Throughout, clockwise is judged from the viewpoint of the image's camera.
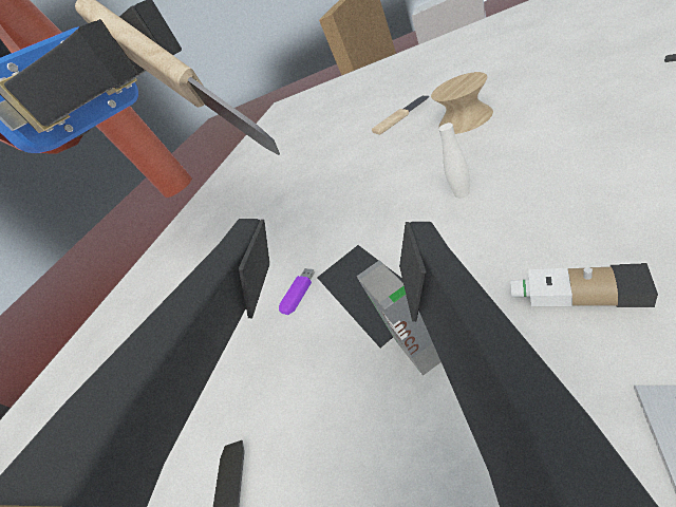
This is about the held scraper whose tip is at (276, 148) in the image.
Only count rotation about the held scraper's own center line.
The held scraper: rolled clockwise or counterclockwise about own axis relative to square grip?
counterclockwise
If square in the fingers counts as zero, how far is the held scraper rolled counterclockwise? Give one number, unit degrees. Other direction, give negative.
24
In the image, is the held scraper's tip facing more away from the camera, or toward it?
toward
